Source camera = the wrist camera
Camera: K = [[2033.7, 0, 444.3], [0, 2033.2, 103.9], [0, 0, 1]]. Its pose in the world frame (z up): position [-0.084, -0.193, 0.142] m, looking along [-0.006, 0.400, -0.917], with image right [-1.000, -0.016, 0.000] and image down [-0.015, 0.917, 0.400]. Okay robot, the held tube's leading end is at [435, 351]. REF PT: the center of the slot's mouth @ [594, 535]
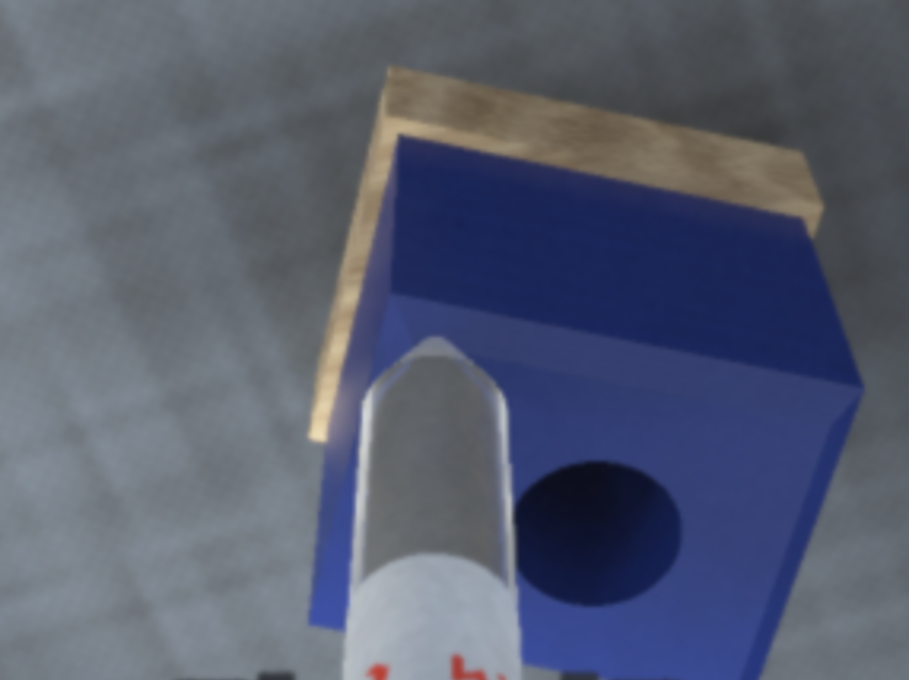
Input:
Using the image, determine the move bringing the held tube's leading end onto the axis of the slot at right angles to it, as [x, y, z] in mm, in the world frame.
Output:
[-10.3, 13.3, 0.0]
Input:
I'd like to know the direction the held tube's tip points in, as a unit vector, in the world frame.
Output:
[0.00, 0.00, -1.00]
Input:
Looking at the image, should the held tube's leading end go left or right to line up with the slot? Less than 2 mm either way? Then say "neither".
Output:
Right
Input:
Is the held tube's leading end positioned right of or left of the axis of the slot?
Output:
Left
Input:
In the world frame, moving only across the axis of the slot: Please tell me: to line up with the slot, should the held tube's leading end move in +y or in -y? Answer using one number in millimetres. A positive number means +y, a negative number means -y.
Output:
13.3
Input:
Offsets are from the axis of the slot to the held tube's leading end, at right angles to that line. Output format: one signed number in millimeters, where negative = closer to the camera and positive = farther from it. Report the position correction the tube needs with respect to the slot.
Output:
14.1
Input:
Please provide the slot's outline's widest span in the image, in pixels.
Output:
175 px
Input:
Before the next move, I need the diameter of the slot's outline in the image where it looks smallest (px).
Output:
145 px
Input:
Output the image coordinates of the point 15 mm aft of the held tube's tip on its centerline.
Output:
[433, 493]
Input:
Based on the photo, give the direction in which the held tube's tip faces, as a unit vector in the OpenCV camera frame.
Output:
[0.00, -0.40, 0.92]
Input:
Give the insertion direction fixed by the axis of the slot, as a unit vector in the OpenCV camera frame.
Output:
[0.00, -0.40, 0.92]
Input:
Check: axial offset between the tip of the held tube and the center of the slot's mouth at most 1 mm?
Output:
Yes
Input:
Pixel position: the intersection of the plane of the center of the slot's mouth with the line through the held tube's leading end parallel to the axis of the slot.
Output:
[435, 350]
